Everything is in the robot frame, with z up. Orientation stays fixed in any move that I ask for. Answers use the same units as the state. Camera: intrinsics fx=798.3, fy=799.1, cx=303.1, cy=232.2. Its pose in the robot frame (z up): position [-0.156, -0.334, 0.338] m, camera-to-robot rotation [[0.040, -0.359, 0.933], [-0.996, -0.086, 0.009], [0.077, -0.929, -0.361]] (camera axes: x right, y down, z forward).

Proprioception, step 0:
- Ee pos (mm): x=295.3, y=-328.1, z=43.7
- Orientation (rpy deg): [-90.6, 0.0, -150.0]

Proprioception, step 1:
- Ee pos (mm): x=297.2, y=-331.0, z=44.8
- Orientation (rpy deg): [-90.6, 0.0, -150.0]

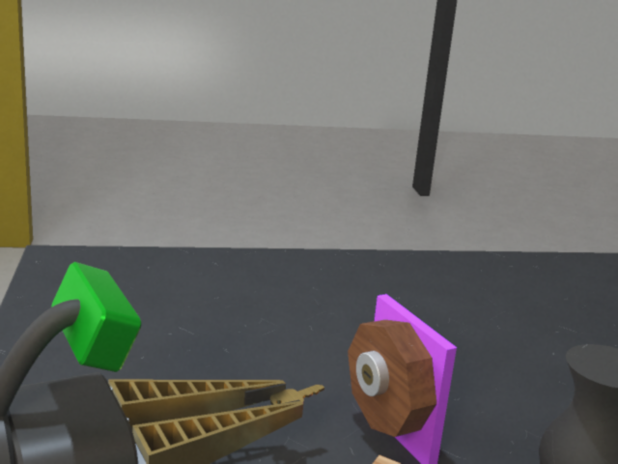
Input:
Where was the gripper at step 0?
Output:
x=295.3, y=-328.1, z=43.7
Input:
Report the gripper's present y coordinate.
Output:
-331.0 mm
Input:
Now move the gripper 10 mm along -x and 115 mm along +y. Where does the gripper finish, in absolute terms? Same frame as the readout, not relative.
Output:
x=287.2, y=-216.0, z=44.8
